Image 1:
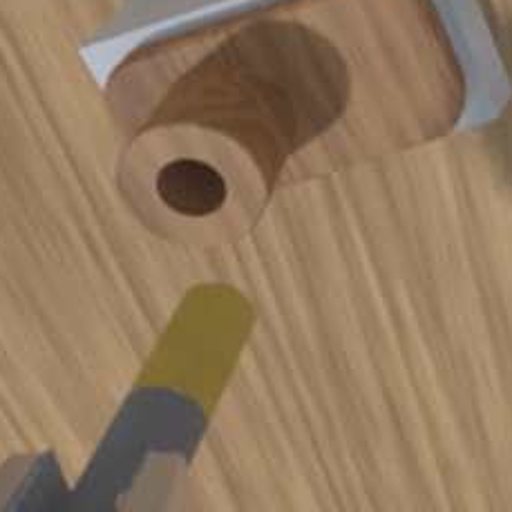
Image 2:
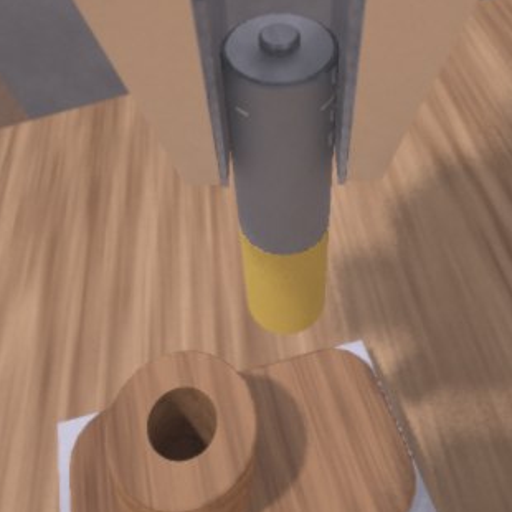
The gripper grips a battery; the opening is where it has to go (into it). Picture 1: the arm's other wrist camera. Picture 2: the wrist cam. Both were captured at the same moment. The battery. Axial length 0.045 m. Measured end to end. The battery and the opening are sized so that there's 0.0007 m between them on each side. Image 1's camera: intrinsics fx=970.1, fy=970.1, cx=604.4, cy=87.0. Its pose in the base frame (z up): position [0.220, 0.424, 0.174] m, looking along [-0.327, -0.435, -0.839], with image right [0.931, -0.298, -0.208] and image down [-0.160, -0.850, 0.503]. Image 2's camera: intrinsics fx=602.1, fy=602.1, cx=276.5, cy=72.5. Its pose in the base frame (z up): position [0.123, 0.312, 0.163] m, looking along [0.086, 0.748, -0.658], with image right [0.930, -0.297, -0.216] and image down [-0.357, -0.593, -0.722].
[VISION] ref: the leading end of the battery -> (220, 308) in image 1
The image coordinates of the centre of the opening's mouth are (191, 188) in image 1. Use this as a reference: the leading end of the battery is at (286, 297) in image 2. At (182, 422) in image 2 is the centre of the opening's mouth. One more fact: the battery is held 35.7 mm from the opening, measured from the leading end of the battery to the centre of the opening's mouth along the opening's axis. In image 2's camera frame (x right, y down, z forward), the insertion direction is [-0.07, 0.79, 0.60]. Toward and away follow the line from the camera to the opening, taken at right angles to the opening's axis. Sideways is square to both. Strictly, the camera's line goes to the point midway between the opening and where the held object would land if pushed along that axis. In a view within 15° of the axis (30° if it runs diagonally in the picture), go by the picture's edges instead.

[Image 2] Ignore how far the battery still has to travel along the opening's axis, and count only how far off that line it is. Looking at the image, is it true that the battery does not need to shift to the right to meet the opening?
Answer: Yes
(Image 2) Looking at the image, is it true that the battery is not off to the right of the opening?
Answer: No
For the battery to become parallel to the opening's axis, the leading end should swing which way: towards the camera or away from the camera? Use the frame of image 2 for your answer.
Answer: towards
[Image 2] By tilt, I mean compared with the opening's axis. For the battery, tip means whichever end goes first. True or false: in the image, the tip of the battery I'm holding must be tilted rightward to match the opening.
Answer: False
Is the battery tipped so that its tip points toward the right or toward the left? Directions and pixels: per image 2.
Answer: Its tip points toward the right.
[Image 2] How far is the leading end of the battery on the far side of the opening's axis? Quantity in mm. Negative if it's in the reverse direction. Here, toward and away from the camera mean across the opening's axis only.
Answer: 1
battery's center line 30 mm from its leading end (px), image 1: (125, 493)
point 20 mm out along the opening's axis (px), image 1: (151, 256)
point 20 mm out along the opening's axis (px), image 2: (178, 362)
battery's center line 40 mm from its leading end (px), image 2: (280, 79)
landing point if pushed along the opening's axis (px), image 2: (270, 416)
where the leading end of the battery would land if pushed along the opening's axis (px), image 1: (278, 177)
